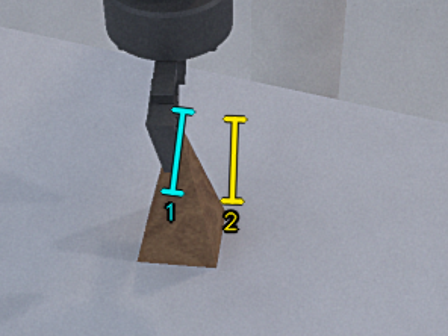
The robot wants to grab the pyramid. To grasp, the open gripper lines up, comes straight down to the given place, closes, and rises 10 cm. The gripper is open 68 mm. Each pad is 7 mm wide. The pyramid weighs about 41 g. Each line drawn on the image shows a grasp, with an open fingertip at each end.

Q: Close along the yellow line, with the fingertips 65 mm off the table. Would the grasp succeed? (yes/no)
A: no
